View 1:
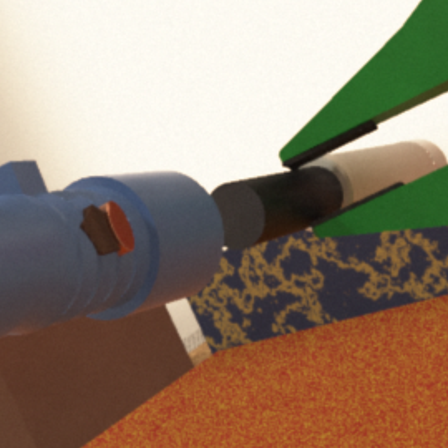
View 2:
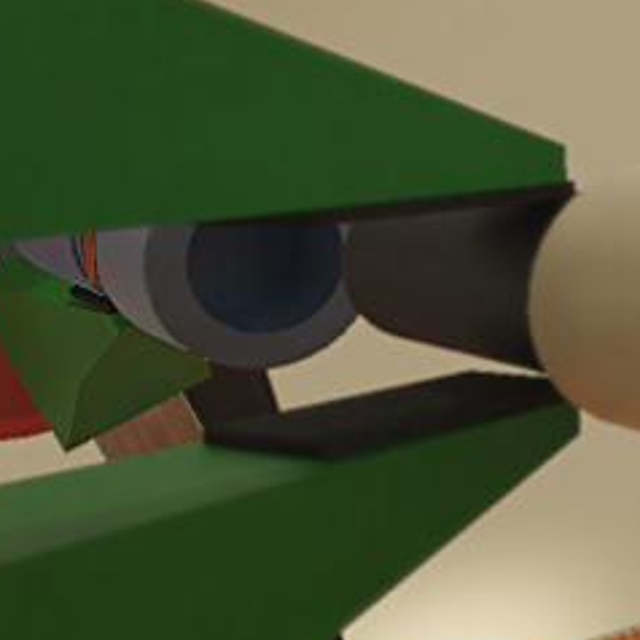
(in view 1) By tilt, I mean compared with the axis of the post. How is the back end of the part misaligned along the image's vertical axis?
Tilted up

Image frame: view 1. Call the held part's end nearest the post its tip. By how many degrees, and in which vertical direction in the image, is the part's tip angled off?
2° down

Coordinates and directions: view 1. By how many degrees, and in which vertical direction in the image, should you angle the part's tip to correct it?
2° up

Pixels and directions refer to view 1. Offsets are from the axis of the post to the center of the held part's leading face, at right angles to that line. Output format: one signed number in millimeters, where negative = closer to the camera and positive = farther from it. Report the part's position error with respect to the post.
-3.5

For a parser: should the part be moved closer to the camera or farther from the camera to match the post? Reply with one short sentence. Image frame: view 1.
It should be moved farther from the camera.

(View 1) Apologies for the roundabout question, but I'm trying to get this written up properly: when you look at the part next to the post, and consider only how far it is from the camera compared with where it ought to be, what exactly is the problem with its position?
It's too close to the camera
